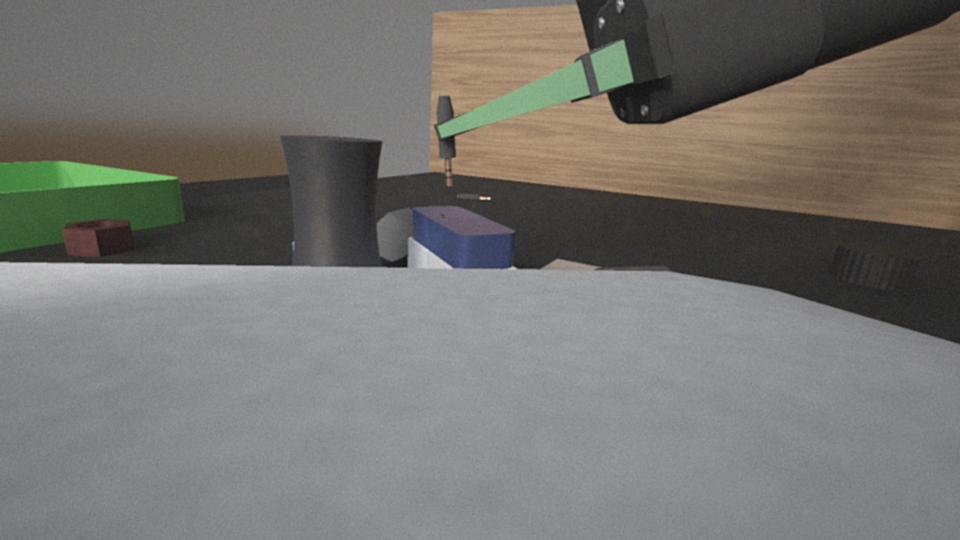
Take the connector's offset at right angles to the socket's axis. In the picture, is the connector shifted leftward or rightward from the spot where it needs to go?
It's shifted rightward.
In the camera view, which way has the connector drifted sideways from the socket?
To the right
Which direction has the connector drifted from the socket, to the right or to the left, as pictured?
It has drifted to the right.
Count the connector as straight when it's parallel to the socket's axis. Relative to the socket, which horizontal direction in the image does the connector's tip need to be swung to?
Left
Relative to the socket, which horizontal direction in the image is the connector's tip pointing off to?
Right
